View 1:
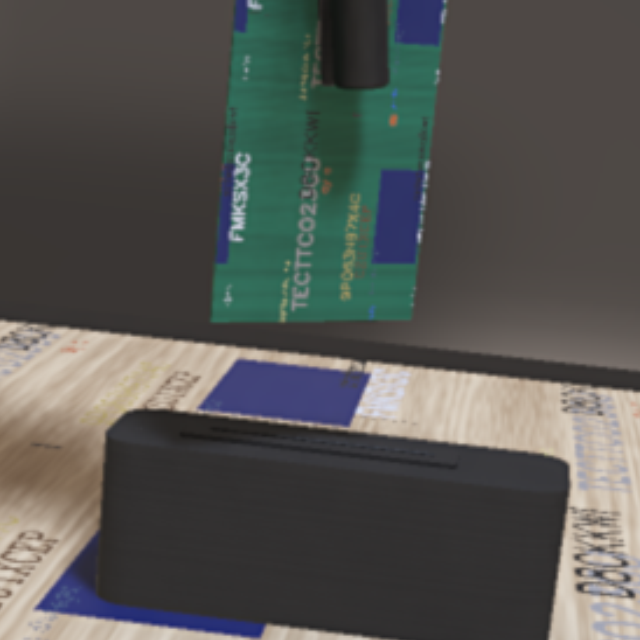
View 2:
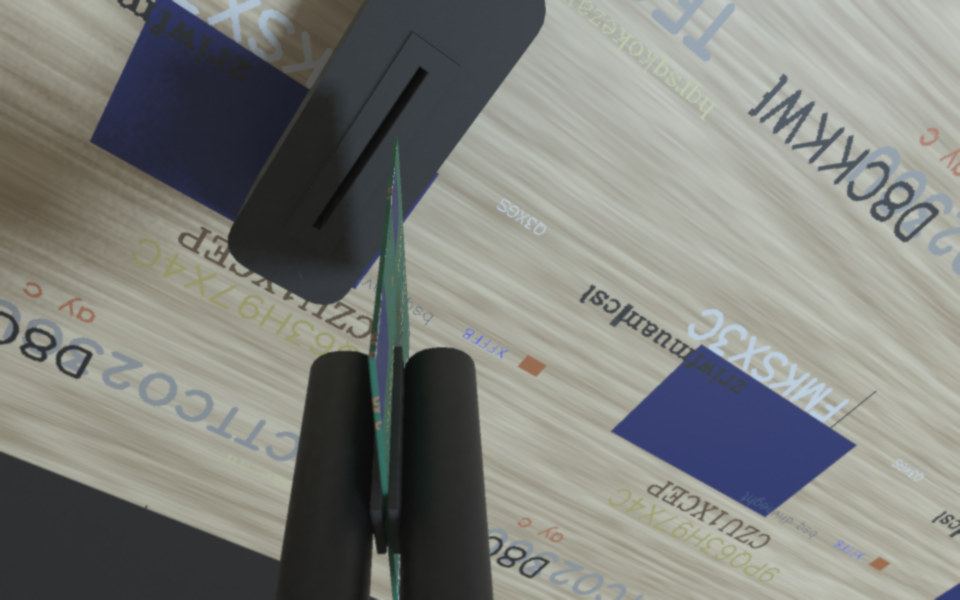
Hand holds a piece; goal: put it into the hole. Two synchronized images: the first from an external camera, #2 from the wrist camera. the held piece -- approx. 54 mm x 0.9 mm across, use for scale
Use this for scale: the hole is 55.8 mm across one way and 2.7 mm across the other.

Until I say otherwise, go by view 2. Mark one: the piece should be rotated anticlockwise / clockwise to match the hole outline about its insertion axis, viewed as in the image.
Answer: clockwise
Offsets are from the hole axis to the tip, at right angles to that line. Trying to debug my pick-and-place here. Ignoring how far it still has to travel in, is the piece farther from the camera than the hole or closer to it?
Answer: Farther
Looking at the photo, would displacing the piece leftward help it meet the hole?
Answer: Yes
